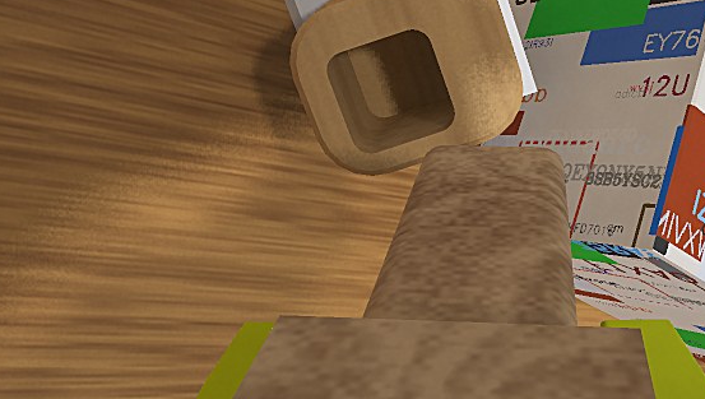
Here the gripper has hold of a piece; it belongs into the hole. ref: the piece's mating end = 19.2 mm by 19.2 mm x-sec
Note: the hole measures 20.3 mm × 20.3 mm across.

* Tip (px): (492, 212)
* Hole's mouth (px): (391, 92)
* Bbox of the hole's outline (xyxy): [320, 24, 460, 158]
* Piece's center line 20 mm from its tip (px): (483, 282)
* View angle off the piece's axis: 23 degrees
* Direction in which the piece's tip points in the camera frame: [0.08, -0.26, 0.96]
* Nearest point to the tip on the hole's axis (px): (363, 167)
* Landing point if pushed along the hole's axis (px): (485, 126)
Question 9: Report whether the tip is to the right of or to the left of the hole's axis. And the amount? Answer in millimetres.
18 mm right
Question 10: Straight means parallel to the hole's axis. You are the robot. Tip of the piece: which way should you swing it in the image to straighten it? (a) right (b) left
b
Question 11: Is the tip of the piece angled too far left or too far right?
Too far right
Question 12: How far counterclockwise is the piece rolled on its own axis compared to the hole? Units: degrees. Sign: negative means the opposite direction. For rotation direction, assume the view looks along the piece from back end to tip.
-18
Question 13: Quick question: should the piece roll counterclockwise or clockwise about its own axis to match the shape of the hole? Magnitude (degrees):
18 degrees counterclockwise
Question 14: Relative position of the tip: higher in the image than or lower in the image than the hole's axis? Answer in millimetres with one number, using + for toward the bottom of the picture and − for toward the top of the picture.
6
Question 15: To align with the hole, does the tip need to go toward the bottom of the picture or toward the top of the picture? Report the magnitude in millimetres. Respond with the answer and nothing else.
6 mm up
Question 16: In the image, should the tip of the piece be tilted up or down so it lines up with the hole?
down
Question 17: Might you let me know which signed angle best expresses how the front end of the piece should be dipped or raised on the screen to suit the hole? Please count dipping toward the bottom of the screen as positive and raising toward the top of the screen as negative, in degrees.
+2°
